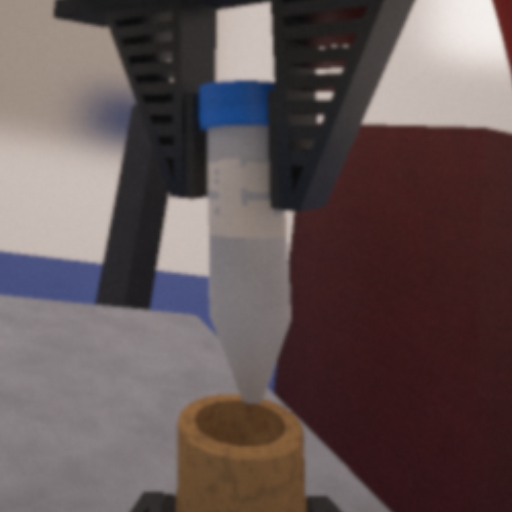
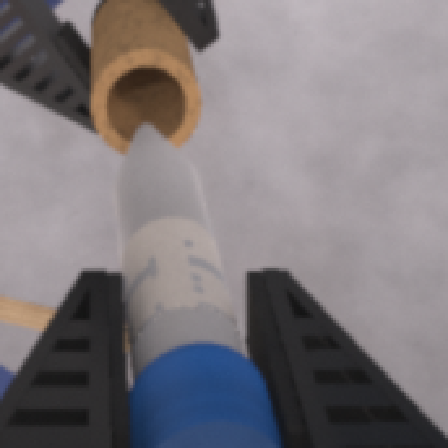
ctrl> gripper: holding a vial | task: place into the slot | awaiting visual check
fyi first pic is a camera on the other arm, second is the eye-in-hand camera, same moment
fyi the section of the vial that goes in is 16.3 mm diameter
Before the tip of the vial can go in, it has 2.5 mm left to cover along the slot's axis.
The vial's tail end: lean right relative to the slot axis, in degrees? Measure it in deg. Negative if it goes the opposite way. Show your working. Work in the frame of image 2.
Tip at (146, 133)
50 mm back along its center line: (194, 396)
If it were straight, that would be at (173, 378)
The difference has a component of 18.4 px right
At about 7.32 px/mm, that's 18.4 / 7.32 = 2.5 mm
Its tail end leans asin(2.5 / 50) = 3° that way, so its tip points left
=> 3

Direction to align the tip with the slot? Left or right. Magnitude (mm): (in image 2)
right, 0.7 mm

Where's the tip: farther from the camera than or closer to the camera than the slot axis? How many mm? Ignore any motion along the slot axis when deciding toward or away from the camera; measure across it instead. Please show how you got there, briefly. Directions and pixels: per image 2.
Image 2: tip at (146, 133), slot at (146, 105)
Image 1: tip at (252, 399), slot at (239, 421)
Let g be the gap along the axis, d the offset away from image 2's camera, and s the offset to the right in image 2
s ≈ -0.7 mm
In image 2 it looks 4.8 mm out along the axis: 0.54 g + 0.84 d = 4.8
In image 1 it looks 3.6 mm out along the axis: 0.91 g + 0.36 d + 0.18 s = 3.6
Solving: g = 2.5 mm, d = 4.1 mm
=> farther, 4.1 mm

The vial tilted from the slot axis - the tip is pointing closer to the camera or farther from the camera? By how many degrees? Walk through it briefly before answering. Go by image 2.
Tip at (146, 133)
50 mm back along its center line: (194, 396)
If it were straight, that would be at (173, 378)
The difference has a component of 20.9 px farther from the camera
At about 7.19 px/mm, that's 20.9 / 7.19 = 2.9 mm
Its tail end leans asin(2.9 / 50) = 3° that way, so its tip points closer to the camera
=> closer, 3°

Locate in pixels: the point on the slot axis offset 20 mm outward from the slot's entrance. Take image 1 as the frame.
(239, 306)

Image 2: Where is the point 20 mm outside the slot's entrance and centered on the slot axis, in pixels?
(154, 175)

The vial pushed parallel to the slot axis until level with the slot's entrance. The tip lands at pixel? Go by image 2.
(145, 125)

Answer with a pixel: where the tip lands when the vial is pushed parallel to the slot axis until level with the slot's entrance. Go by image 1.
(252, 414)
